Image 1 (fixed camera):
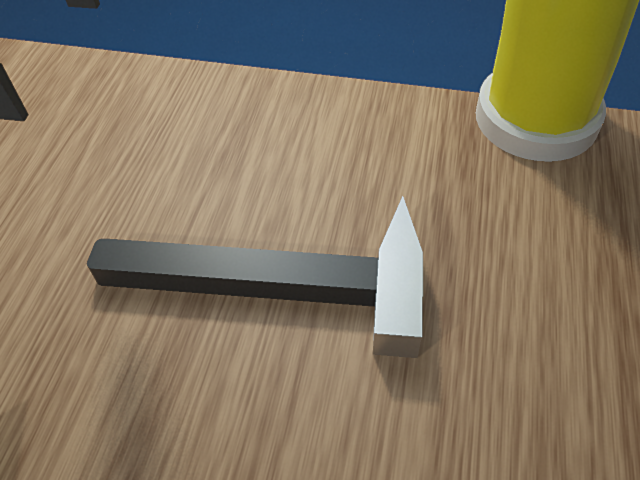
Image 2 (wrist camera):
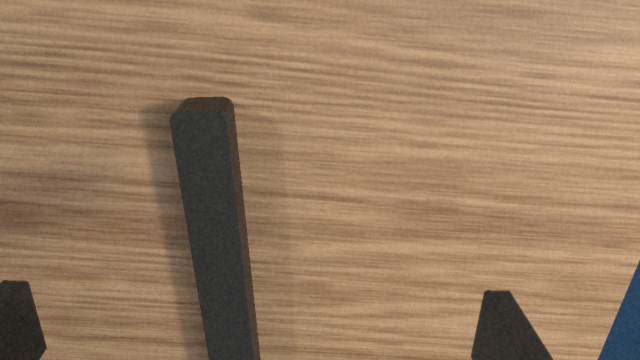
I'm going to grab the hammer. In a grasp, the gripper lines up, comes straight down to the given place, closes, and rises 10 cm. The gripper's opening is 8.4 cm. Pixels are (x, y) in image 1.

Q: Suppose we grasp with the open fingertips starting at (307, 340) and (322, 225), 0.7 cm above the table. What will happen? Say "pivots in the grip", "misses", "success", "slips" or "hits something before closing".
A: success
